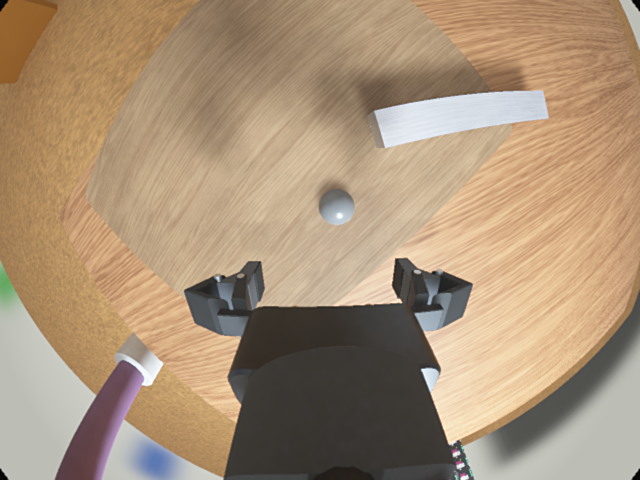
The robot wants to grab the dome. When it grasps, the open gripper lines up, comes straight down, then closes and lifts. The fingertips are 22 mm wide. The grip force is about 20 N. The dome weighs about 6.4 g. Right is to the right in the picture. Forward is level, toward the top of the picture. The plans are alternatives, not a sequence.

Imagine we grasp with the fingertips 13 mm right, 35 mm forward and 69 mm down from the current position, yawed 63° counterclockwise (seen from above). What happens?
A finger hits the steel bar on the way in.

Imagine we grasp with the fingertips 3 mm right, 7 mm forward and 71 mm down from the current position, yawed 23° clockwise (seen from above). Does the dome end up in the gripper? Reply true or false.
false

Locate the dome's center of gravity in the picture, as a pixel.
(337, 208)

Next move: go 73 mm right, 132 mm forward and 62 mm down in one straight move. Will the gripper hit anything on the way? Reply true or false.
true

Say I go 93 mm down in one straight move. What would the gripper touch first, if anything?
The table
